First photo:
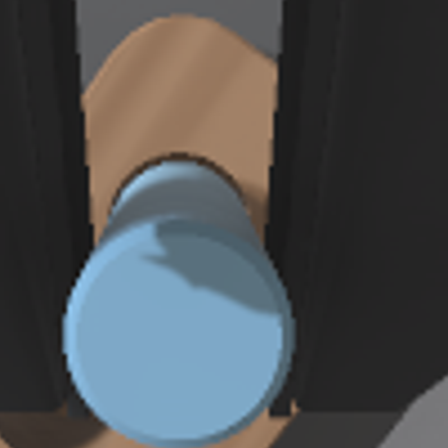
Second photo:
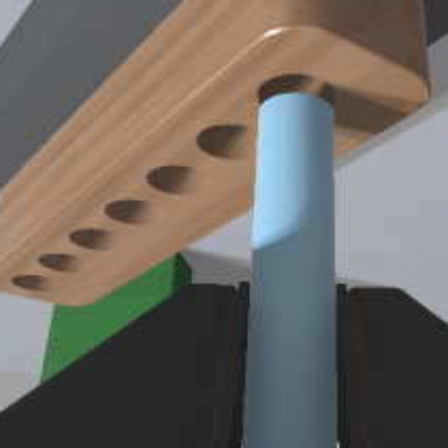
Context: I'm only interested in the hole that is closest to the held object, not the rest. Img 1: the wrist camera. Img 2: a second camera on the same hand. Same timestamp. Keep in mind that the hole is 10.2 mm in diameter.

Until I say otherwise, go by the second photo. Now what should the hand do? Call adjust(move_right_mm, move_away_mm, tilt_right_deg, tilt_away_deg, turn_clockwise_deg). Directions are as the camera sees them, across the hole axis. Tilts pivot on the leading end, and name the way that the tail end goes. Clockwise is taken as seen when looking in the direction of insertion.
adjust(0.0, -0.1, 0, 0, 0)
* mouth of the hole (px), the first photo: (179, 227)
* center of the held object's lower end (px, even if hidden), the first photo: (179, 231)
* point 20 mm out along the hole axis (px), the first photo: (179, 256)
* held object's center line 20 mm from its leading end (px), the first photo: (179, 263)
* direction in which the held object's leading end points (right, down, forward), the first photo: [0.00, -0.30, 0.95]
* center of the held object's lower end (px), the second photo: (296, 109)
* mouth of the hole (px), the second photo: (296, 96)
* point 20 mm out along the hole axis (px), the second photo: (293, 243)
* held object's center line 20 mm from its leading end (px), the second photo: (293, 260)
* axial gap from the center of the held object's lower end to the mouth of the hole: 2 mm
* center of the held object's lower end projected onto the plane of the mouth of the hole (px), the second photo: (296, 97)
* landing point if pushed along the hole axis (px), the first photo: (179, 229)
